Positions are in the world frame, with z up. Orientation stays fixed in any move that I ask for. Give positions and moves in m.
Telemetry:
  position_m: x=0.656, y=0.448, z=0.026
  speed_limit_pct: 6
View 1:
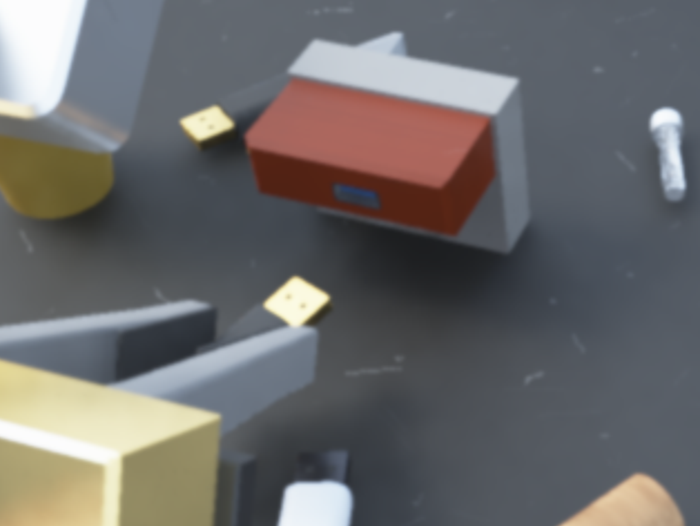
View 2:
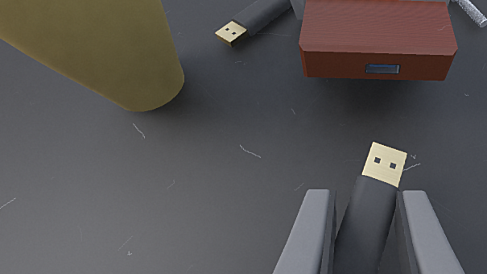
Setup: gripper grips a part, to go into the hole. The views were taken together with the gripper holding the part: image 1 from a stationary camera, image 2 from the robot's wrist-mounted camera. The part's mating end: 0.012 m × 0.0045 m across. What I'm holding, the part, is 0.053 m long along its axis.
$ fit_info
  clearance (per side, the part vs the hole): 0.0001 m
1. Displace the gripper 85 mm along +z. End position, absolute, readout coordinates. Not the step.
x=0.656, y=0.448, z=0.111
